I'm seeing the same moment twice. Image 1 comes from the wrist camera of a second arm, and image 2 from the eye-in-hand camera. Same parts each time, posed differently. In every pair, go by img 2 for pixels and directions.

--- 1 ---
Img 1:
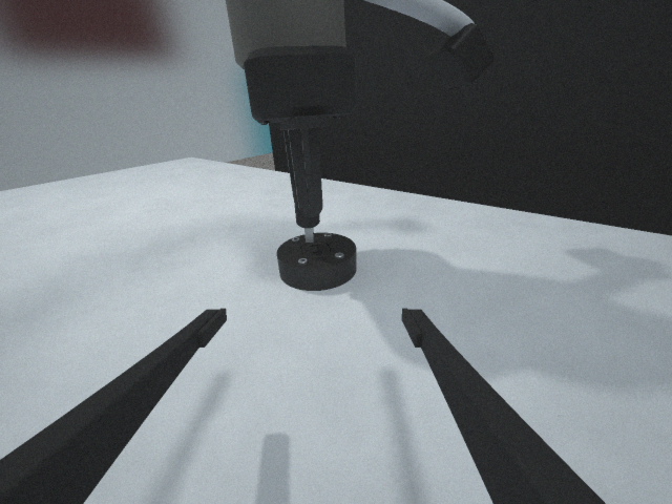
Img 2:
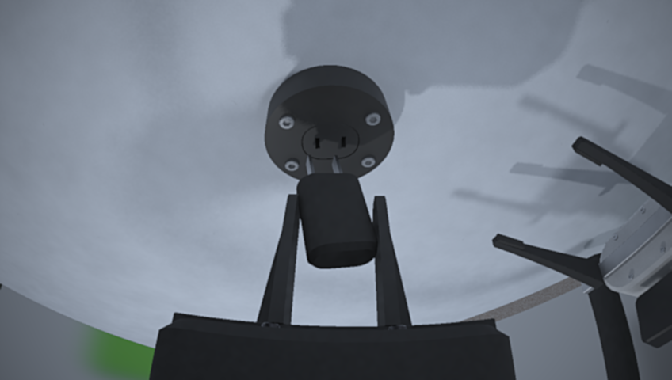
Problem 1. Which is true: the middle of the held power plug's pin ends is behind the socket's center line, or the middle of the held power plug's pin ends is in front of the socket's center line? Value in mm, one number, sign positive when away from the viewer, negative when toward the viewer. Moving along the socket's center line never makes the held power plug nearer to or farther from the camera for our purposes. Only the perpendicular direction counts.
3
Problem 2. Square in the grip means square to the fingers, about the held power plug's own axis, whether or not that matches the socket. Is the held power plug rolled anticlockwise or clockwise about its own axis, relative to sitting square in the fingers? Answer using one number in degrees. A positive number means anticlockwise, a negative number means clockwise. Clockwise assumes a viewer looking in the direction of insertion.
-11
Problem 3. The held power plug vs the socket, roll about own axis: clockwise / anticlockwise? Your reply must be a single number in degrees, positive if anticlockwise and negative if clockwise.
-11

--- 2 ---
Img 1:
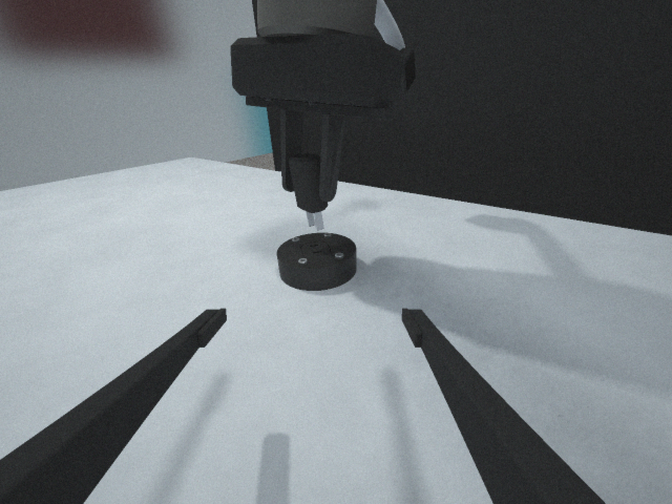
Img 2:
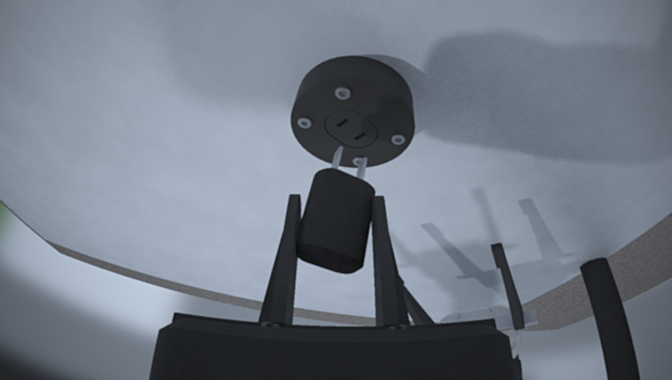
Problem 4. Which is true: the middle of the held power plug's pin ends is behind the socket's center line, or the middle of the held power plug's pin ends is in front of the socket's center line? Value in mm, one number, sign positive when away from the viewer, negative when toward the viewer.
-1
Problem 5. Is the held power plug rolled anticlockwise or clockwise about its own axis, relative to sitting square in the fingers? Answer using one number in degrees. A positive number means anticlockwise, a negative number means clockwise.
-23
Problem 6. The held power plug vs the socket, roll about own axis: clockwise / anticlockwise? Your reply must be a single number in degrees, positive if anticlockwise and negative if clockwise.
19

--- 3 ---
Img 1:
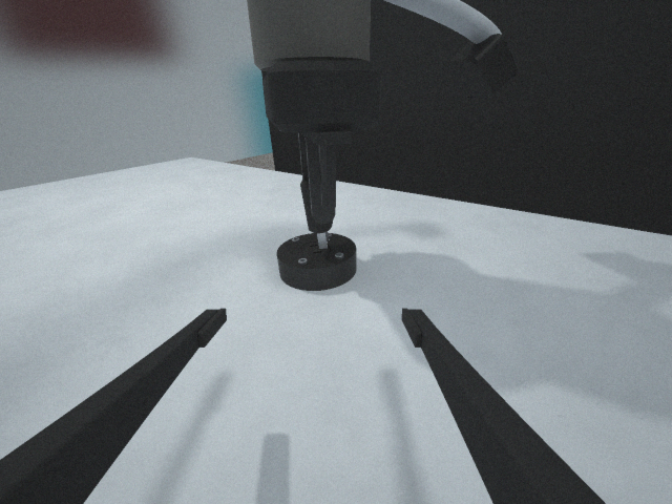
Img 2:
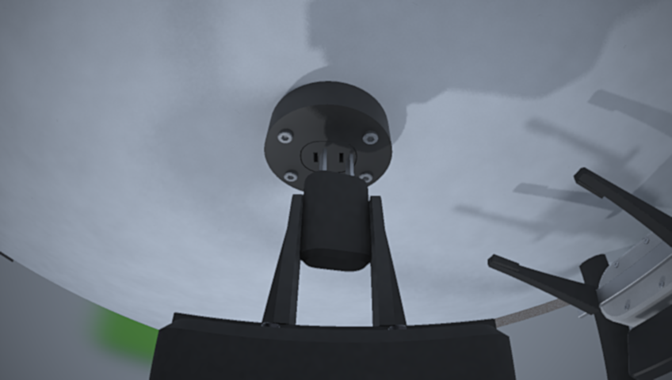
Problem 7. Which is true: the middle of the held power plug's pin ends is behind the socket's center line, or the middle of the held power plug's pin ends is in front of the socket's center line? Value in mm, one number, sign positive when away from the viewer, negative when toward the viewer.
-7
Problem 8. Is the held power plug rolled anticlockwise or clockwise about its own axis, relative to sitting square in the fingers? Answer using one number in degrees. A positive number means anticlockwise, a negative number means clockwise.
-18
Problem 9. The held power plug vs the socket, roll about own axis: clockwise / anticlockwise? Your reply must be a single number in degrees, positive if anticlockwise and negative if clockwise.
-18
